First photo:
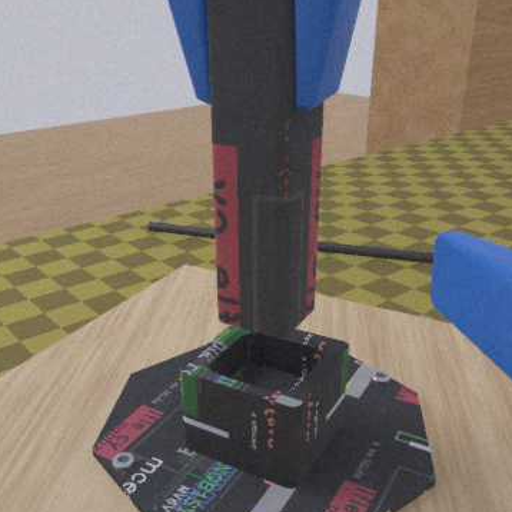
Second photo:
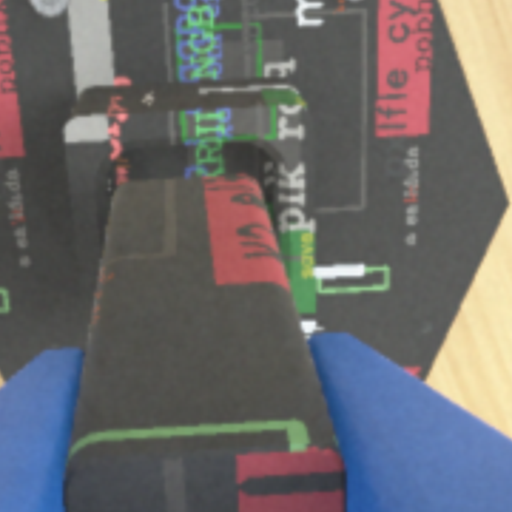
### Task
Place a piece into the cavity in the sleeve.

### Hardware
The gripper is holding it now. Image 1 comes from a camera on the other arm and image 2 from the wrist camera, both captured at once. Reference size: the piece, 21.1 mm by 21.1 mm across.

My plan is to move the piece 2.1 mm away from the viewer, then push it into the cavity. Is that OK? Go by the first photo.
Yes. It's already straight, so go ahead.
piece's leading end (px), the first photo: [266, 314]
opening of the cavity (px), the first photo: [266, 356]
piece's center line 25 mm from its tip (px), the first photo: [267, 227]
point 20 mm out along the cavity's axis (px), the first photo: [266, 293]
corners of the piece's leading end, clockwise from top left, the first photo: [215, 321], [252, 292], [316, 307], [283, 339]
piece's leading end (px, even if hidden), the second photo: [190, 250]
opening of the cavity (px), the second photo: [195, 233]
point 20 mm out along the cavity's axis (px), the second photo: [198, 273]
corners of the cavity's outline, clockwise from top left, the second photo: [101, 151], [278, 141], [282, 310], [117, 319]
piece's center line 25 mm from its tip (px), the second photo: [193, 309]
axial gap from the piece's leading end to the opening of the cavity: 14.7 mm
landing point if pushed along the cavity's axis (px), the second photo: [188, 222]
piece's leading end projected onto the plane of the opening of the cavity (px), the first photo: [266, 359]

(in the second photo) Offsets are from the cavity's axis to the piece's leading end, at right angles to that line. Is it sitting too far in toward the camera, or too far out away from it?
Too far in toward the camera

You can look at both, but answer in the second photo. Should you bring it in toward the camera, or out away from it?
Out away from it
